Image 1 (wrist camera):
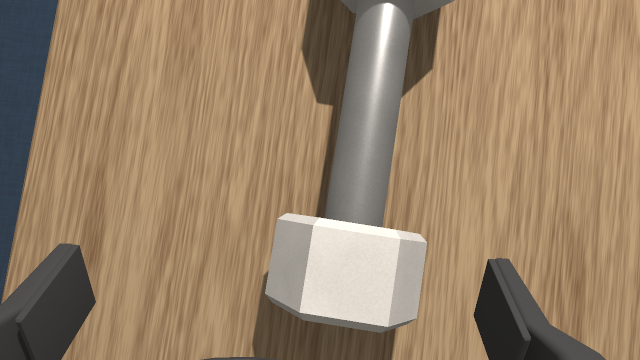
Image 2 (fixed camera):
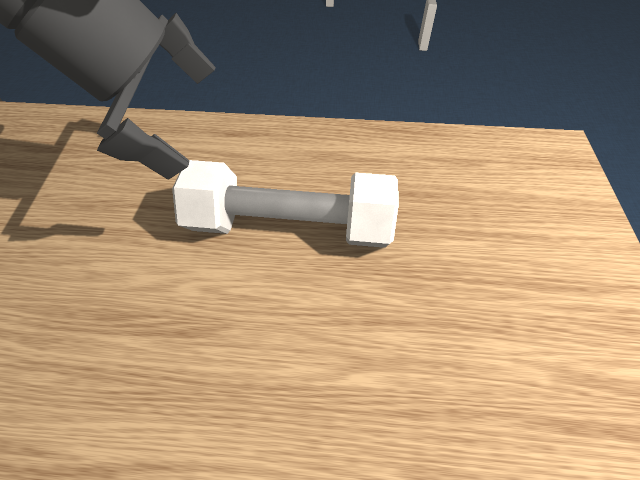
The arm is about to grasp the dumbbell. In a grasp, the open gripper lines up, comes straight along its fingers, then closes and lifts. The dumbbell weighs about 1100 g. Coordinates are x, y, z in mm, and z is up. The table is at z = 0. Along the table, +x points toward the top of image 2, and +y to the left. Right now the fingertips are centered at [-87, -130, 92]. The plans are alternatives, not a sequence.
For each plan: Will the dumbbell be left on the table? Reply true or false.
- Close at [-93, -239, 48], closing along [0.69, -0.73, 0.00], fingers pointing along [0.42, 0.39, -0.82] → true
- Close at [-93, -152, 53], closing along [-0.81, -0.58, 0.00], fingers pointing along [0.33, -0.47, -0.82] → true
